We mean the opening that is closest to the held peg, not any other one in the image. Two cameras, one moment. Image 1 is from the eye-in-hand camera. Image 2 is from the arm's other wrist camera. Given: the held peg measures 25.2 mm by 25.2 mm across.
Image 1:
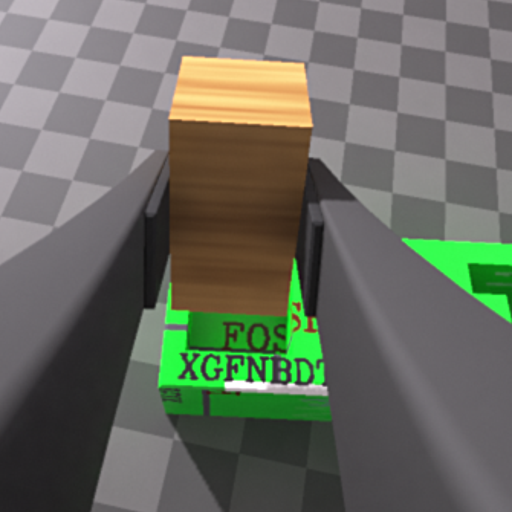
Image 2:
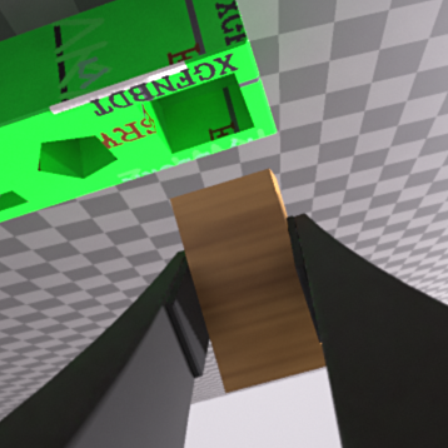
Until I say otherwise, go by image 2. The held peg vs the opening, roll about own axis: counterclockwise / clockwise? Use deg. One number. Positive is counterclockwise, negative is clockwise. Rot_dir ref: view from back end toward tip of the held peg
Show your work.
Across its tip, its midline runs from [182, 201] to [272, 173]
Matched to the opening, that would run from [182, 201] to [272, 173]
So it's rolled about 0°
So: 0
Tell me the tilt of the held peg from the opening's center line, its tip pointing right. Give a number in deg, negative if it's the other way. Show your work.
Tip at [227, 187]
30 mm back along its center line: [259, 297]
If it were straight, that would be at [253, 294]
The difference has a component of 5.4 px right
At about 3.98 px/mm, that's 5.4 / 3.98 = 1.4 mm
Its back end leans asin(1.4 / 30) = 3° that way, so its tip points left
So: -3
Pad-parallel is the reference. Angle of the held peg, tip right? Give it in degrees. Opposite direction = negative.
1
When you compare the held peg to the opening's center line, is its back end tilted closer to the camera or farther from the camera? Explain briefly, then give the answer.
If it were straight, the held peg would be seen about 62° from end-on
It's seen about 83° from end-on
Its back end leans 83 - 62 = 21° farther from the camera, so its tip points closer to the camera
So: farther
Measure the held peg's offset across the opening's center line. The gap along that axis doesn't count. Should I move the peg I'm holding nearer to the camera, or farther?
I should move it farther.
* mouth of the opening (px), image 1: [241, 301]
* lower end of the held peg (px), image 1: [230, 271]
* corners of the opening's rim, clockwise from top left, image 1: [193, 251], [292, 256], [293, 355], [185, 350]
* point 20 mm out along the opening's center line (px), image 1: [243, 270]
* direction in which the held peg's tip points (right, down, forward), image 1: [-0.06, 0.84, 0.54]
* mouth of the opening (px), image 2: [200, 117]
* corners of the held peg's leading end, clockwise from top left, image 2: [169, 198], [269, 168], [275, 177], [192, 203]
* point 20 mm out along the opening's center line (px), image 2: [214, 175]
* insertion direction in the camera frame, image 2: [-0.24, -0.89, 0.40]
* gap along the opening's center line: 26.4 mm
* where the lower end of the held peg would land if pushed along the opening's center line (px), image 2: [207, 107]
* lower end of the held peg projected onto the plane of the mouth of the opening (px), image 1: [228, 312]
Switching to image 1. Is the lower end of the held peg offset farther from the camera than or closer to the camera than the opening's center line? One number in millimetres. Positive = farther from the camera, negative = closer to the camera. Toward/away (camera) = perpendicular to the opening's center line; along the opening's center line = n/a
-3.4
